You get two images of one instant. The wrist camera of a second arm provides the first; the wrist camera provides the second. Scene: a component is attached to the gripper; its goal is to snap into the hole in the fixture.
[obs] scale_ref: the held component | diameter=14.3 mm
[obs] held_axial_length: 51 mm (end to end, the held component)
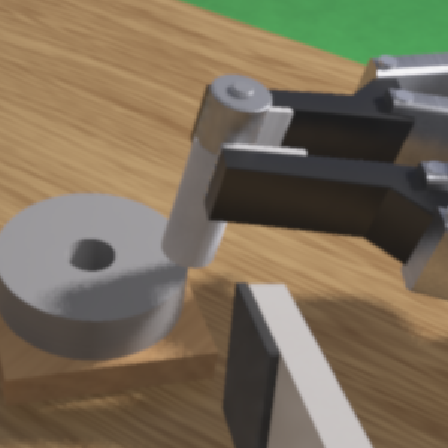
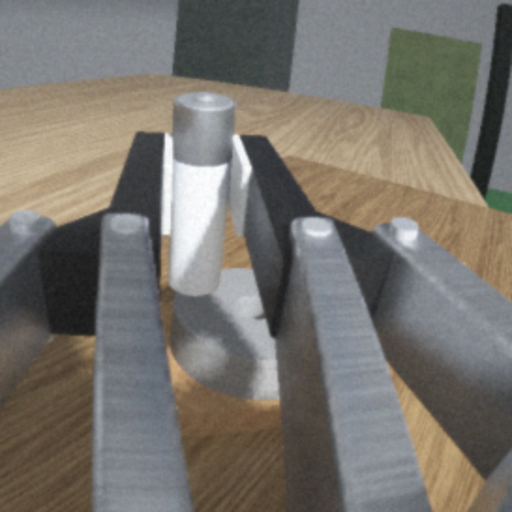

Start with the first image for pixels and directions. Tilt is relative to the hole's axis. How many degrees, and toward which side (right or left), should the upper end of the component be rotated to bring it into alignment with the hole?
8° to the left

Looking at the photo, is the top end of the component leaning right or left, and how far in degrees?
Right, 8°

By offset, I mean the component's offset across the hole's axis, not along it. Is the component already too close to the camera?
Yes

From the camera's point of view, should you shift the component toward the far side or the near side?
The far side

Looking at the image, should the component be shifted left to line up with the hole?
Yes

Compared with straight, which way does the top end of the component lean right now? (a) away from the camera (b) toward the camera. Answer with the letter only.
b
